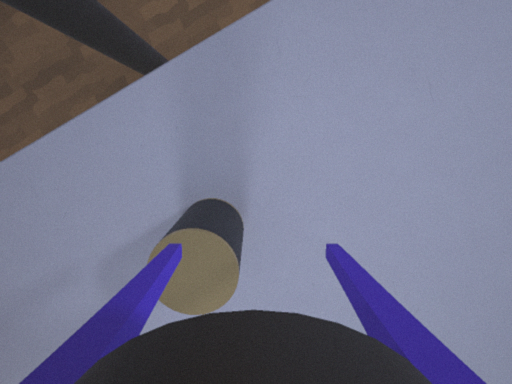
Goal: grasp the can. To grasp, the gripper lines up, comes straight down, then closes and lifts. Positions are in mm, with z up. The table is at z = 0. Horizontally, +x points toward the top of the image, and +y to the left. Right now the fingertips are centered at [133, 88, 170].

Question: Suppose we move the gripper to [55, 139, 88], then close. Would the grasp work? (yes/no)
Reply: no

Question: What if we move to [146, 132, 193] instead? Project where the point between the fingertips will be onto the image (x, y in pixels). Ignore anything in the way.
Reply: [159, 243]

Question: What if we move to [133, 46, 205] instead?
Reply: [349, 281]

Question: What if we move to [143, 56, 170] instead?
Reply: [311, 233]

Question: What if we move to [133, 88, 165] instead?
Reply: [253, 246]
